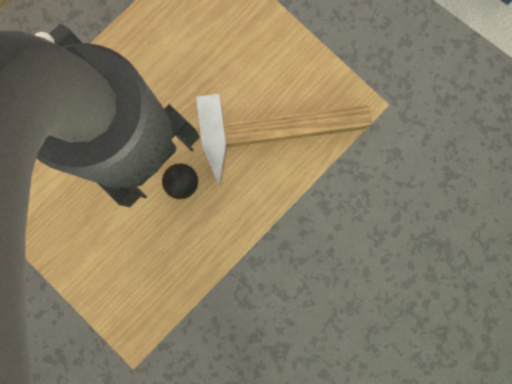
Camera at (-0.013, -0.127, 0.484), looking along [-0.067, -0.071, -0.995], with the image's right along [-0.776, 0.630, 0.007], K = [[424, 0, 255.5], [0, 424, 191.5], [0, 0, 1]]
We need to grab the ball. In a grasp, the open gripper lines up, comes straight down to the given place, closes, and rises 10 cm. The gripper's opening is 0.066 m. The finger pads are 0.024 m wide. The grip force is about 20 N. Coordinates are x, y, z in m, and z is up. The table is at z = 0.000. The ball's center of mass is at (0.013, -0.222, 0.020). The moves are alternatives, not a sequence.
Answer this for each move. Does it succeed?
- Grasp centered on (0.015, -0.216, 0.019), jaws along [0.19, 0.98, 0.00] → Yes
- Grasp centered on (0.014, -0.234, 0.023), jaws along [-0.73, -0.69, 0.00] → Yes
